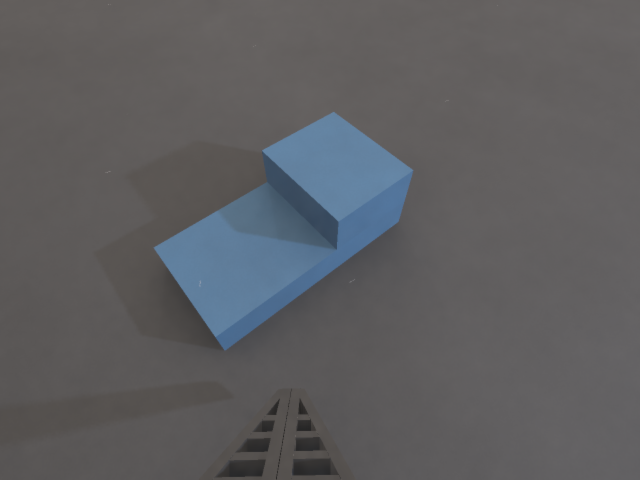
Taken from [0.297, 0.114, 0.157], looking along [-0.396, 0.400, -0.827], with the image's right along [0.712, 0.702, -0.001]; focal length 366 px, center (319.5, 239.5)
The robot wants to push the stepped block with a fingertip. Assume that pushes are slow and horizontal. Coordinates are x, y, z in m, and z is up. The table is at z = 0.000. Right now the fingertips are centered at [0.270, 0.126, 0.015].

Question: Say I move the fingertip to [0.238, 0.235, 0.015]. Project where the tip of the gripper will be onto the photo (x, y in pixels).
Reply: [404, 191]

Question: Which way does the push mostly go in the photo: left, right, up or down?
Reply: up

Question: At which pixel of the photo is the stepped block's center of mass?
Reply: [302, 214]

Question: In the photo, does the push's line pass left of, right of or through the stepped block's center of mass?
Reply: Right of it

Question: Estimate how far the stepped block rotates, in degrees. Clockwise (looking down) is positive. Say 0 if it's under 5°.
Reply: -8

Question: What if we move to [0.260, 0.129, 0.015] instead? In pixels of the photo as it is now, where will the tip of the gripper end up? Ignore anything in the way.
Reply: [278, 371]

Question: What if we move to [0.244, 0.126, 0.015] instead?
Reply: [246, 346]
